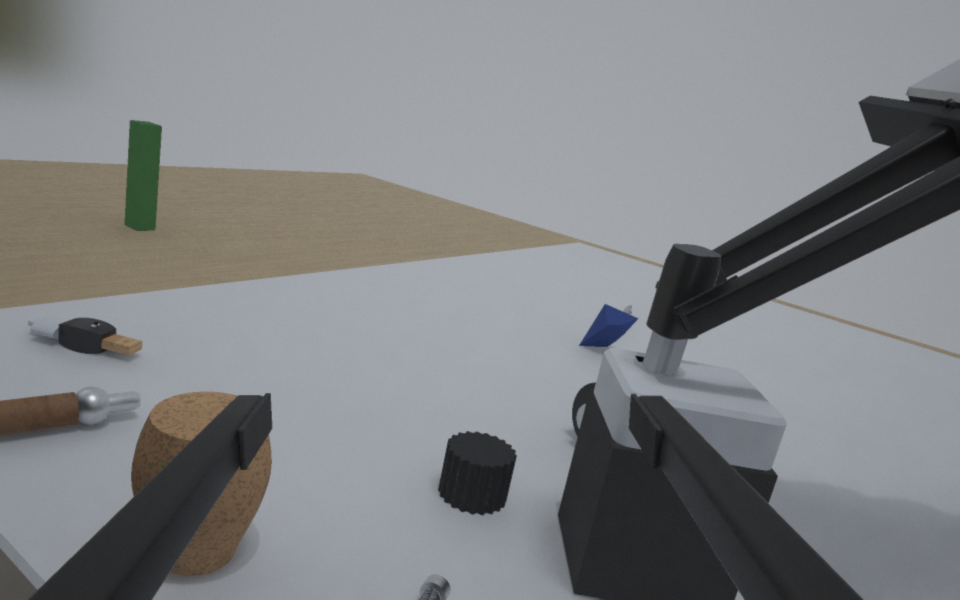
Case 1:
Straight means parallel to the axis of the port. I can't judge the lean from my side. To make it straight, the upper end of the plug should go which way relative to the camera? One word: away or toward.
away
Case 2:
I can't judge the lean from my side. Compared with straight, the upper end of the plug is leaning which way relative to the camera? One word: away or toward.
toward
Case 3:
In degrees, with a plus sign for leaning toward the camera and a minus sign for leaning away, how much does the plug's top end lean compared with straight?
+4°
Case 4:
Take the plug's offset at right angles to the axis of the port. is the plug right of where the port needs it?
yes
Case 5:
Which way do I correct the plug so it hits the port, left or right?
left
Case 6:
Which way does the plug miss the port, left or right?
right
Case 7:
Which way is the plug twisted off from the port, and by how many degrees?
Counterclockwise, 27°
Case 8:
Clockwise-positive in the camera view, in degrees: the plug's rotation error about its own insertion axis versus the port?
-27°
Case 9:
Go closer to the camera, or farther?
Farther.
